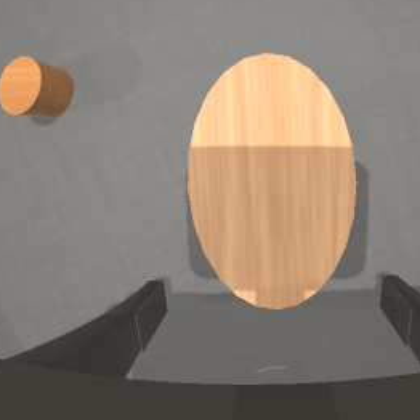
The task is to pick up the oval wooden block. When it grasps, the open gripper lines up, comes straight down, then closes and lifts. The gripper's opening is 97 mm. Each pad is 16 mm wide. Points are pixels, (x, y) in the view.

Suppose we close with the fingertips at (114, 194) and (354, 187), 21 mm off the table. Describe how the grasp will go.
It's held firmly, and lifts cleanly.
